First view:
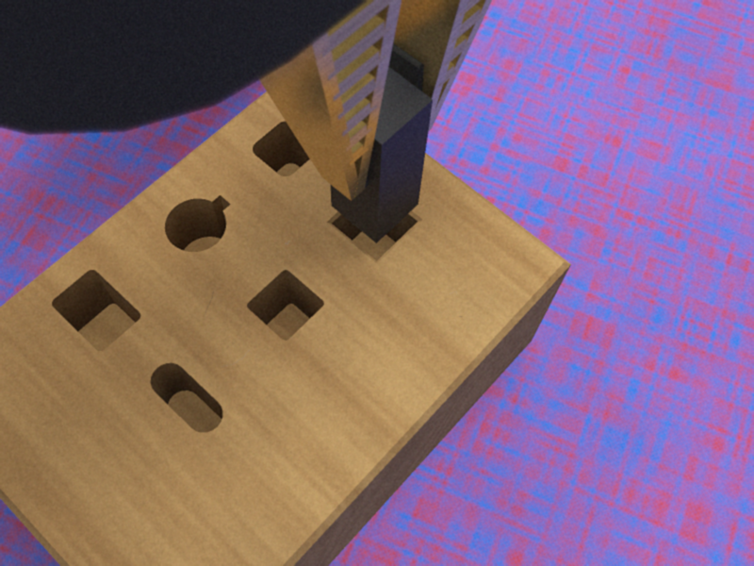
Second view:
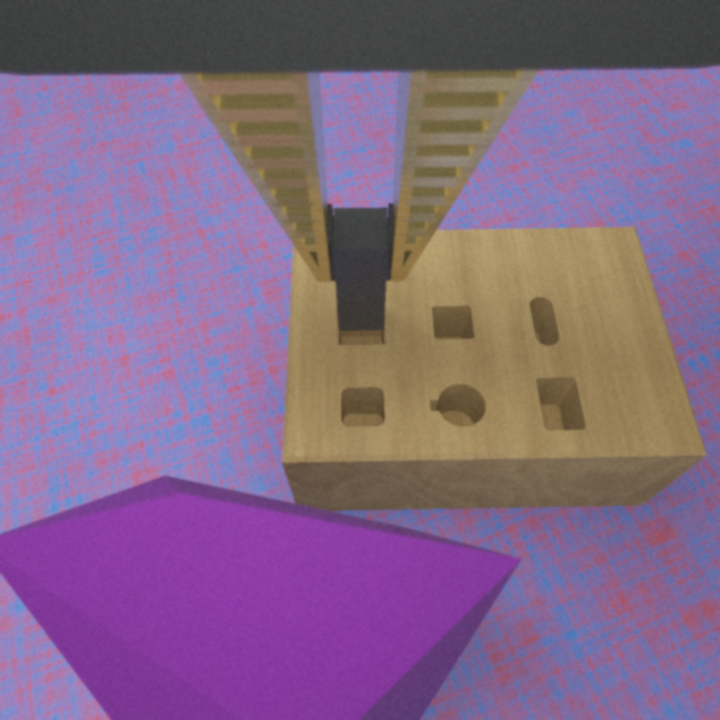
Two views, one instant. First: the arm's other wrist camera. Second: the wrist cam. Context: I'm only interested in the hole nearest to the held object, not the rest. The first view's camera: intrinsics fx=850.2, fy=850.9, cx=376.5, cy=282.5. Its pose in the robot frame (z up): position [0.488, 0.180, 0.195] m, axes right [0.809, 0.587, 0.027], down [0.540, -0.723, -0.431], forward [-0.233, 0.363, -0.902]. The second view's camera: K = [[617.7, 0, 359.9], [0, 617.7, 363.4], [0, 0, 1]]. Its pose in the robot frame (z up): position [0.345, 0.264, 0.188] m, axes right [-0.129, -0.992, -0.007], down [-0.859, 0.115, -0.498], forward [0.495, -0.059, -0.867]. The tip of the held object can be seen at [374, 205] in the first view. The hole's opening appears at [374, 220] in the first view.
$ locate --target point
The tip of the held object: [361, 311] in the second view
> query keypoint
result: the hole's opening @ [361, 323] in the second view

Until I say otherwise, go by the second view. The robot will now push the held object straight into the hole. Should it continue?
Yes. It's lined up and straight, so guide it straight in.
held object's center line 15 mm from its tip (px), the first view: [376, 162]
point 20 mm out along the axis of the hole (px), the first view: [377, 166]
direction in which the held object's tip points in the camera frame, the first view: [-0.03, 0.43, 0.90]
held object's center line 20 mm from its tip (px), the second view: [360, 264]
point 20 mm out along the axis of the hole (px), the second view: [360, 279]
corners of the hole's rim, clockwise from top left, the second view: [338, 305], [382, 305], [384, 342], [338, 343]
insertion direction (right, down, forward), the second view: [0.01, 0.50, 0.87]
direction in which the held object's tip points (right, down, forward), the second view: [0.01, 0.50, 0.87]
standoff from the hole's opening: 6.1 mm
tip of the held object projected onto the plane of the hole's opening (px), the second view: [361, 324]
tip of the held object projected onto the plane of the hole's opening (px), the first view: [374, 220]
